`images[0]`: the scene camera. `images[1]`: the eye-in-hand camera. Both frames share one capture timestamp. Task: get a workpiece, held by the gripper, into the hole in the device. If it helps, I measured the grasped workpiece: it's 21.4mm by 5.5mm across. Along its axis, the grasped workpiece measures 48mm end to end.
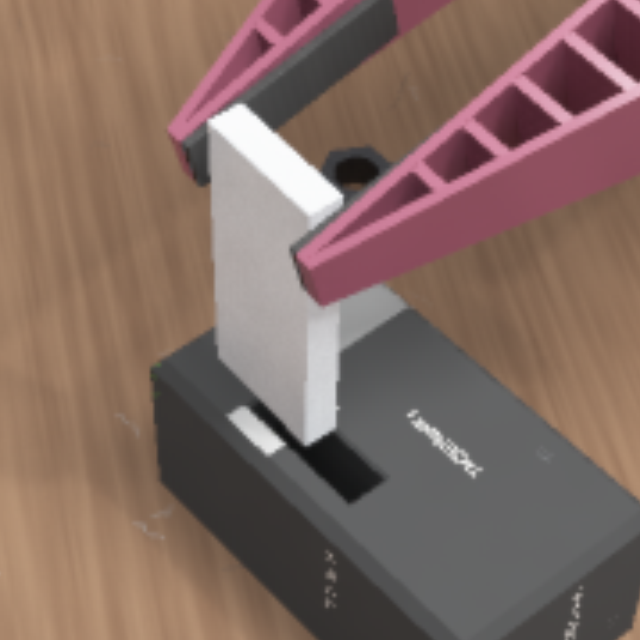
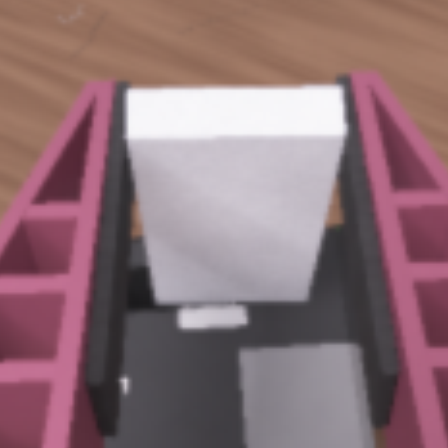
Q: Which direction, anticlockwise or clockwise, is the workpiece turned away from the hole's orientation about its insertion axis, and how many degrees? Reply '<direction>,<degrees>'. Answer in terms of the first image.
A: clockwise,3
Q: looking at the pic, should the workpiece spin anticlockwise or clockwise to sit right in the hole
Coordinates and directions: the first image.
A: anticlockwise
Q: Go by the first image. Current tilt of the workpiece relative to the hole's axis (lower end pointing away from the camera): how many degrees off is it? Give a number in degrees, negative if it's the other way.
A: 0
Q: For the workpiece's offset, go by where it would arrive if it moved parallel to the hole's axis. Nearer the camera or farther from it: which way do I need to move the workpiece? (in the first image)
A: Nearer the camera.
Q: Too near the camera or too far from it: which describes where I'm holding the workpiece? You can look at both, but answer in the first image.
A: Too far from it.
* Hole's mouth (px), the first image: (315,441)
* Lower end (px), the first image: (275,392)
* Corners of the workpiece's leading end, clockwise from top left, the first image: (217,356), (246,339), (335,428), (305,447)
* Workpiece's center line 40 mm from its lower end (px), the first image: (274,199)
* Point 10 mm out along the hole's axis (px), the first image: (316,398)
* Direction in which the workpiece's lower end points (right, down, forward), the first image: [0.03, 0.60, 0.80]
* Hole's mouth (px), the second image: (161,286)
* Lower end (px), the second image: (231,284)
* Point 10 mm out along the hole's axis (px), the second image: (157,259)
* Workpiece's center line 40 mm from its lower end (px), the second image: (234,149)
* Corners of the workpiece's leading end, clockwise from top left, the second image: (157,268), (304,265), (306,301), (156,304)
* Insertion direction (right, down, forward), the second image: [-0.02, 0.50, 0.86]
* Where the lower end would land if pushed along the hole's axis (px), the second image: (231,287)
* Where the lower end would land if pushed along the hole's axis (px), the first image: (275,397)
